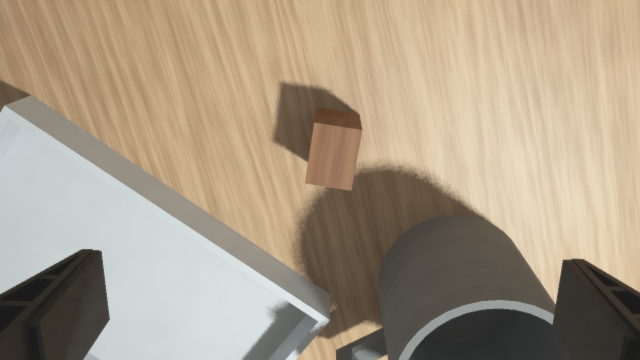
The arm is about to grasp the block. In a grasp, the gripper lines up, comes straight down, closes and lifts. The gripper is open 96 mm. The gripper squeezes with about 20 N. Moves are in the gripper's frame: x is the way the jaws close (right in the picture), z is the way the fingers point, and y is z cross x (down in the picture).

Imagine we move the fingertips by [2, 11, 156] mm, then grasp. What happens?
It's held firmly, and lifts cleanly.

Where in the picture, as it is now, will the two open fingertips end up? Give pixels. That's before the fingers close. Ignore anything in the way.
[234, 143] and [439, 146]

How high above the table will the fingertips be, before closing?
6 mm

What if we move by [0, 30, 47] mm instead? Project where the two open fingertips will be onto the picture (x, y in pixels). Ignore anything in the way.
[173, 298] and [487, 305]

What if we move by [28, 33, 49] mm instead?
[265, 303] and [577, 310]
